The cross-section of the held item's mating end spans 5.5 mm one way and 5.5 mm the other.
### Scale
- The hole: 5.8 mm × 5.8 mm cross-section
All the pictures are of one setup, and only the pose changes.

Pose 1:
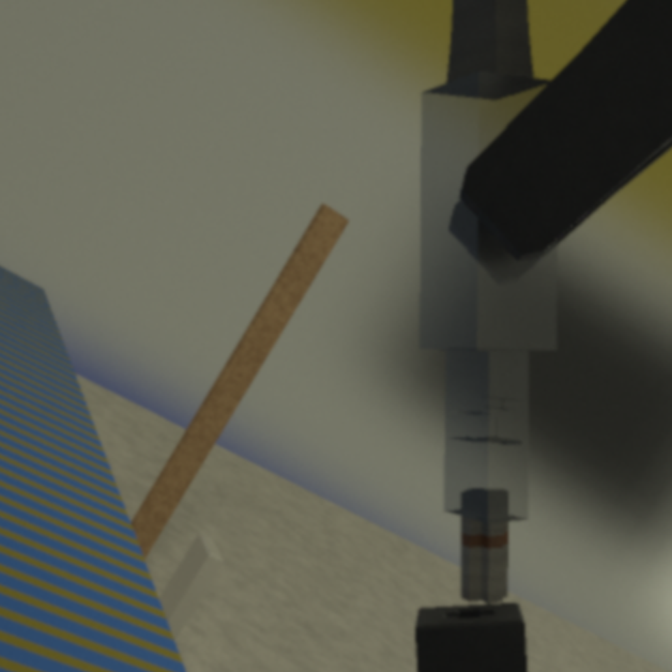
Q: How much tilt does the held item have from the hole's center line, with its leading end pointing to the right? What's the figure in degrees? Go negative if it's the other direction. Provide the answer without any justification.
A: -4
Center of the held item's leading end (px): x=484, y=598
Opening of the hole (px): x=469, y=613
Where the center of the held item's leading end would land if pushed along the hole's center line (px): x=485, y=609

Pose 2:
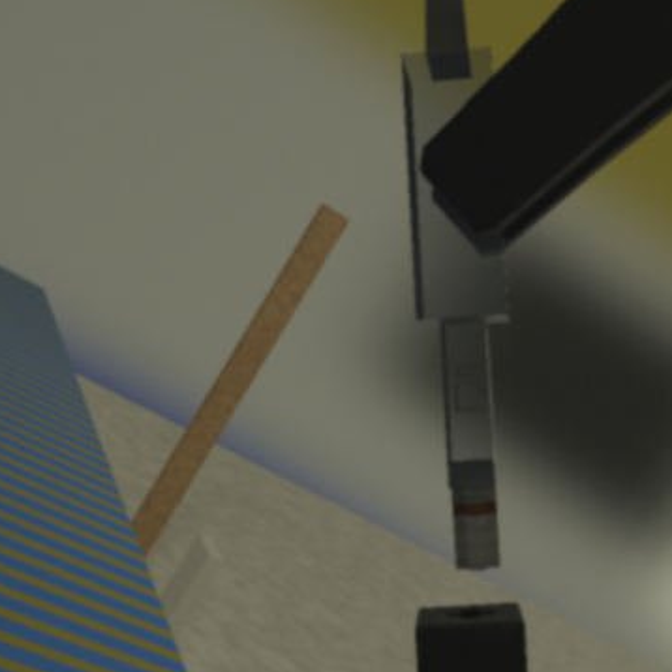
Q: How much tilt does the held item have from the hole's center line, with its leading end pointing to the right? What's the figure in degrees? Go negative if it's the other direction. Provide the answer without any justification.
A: 0
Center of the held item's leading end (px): x=478, y=567
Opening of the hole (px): x=469, y=613
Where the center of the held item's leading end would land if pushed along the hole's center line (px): x=480, y=608
